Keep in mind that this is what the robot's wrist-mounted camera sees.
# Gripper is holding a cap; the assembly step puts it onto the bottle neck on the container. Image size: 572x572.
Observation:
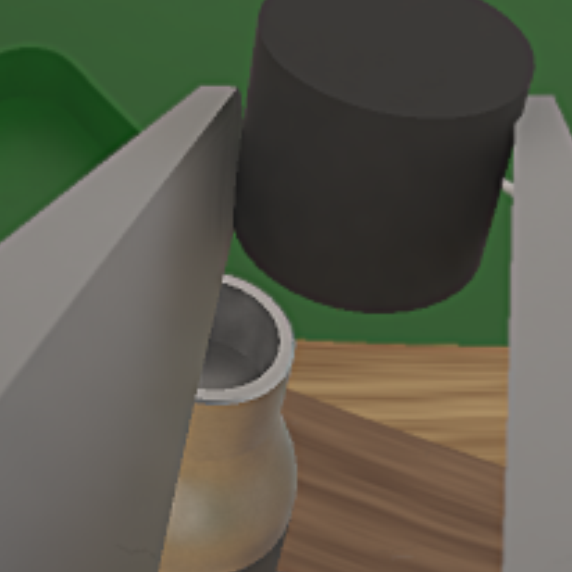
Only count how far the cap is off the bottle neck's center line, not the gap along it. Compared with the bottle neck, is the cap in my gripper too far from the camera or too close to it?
It's too close to the camera.
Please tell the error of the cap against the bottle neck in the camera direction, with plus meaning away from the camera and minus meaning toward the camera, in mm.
-5 mm
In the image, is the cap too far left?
No
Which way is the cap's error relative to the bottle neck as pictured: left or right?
Right
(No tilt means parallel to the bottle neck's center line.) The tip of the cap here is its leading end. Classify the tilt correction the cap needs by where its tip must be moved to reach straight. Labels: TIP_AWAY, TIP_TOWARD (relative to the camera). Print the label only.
TIP_AWAY
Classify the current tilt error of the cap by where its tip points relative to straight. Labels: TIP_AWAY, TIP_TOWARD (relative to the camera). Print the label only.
TIP_TOWARD
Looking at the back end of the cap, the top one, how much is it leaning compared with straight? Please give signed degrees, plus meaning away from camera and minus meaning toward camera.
+4°
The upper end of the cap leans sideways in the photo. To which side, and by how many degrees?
Left, 3°
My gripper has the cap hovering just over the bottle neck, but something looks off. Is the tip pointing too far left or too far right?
Too far right.
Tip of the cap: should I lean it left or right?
Left.
